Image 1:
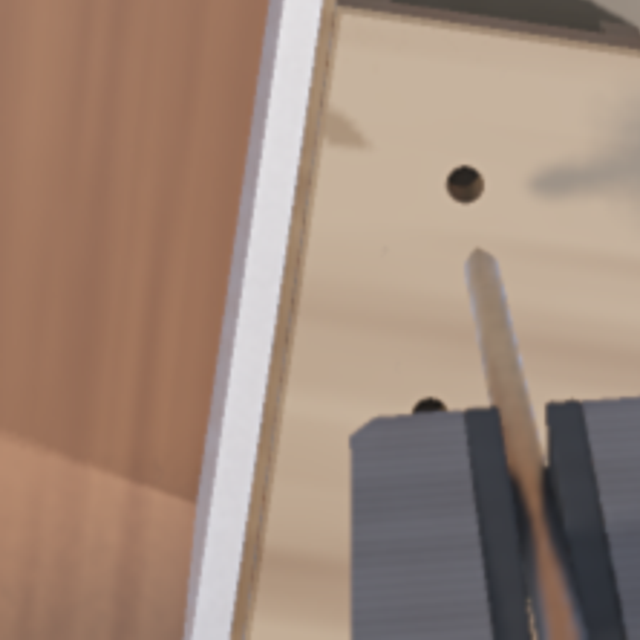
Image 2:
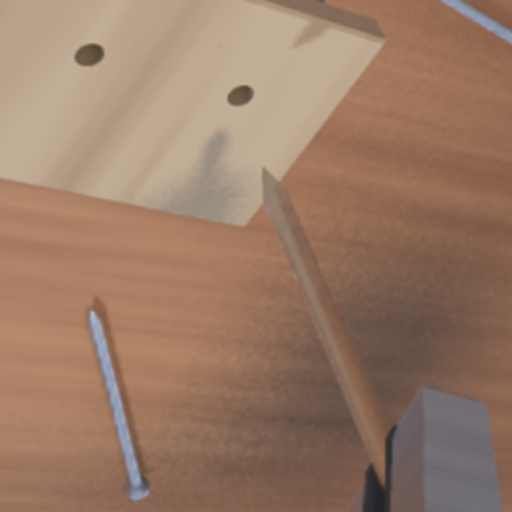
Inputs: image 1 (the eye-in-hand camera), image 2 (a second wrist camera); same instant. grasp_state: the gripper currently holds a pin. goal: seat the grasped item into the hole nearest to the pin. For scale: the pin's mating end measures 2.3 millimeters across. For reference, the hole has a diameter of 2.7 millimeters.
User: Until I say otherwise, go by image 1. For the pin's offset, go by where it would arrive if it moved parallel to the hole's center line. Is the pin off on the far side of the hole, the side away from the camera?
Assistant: Yes
